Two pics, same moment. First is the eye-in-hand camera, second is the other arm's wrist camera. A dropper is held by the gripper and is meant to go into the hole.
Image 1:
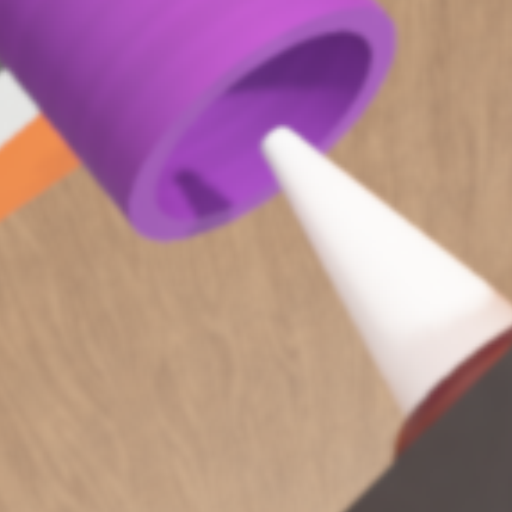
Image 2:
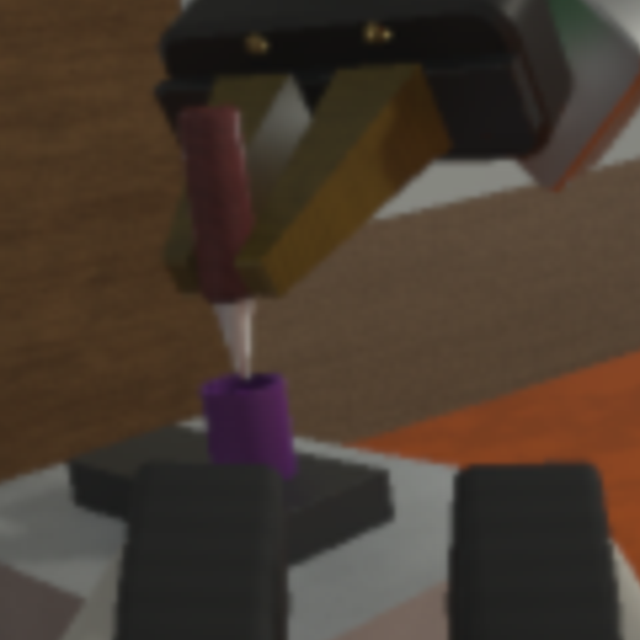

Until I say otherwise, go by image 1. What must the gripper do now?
It's lined up and straight, so push it straight in.
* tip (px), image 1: [274, 139]
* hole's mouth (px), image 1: [265, 127]
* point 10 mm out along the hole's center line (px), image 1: [374, 256]
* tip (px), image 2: [243, 377]
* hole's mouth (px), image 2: [241, 383]
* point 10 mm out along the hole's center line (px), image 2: [235, 340]
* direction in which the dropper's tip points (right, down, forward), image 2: [0.12, 0.99, -0.03]
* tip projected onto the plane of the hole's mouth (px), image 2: [244, 382]
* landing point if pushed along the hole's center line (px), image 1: [260, 123]

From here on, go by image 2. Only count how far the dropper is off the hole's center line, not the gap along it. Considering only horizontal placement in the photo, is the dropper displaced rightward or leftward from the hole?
It's displaced rightward.

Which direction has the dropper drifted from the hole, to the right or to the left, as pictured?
It has drifted to the right.
